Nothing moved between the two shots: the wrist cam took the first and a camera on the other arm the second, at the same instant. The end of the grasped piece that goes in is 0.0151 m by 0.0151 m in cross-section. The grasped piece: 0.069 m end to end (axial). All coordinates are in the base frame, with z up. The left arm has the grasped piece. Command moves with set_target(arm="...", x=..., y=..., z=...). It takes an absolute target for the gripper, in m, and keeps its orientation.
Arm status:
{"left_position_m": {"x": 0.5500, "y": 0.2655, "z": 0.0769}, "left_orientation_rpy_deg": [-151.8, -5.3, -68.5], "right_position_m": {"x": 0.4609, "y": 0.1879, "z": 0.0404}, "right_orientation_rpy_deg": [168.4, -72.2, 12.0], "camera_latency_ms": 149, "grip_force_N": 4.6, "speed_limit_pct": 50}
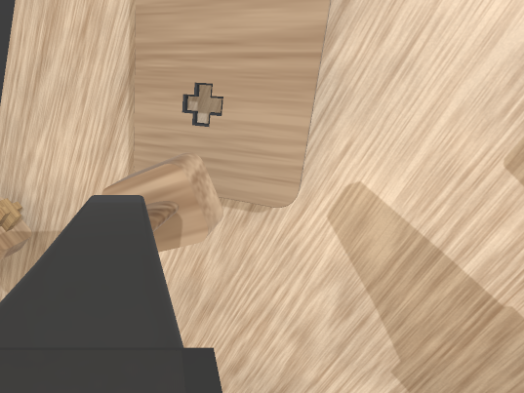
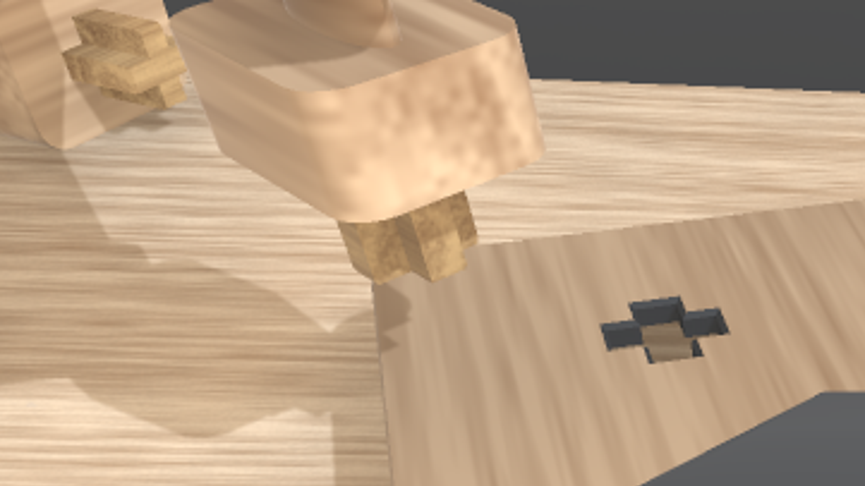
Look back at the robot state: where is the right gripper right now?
{"x": 0.4609, "y": 0.1879, "z": 0.0404}

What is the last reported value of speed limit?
50%

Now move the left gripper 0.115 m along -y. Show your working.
Now at {"x": 0.5500, "y": 0.2655, "z": 0.0769}
Move by {"x": 0.0000, "y": -0.1150, "z": 0.0000}
x: 0.5500 + 0.0000 = 0.5500
y: 0.2655 - 0.1150 = 0.1505
z: 0.0769 + 0.0000 = 0.0769
Answer: set_target(arm="left", x=0.5500, y=0.1505, z=0.0769)
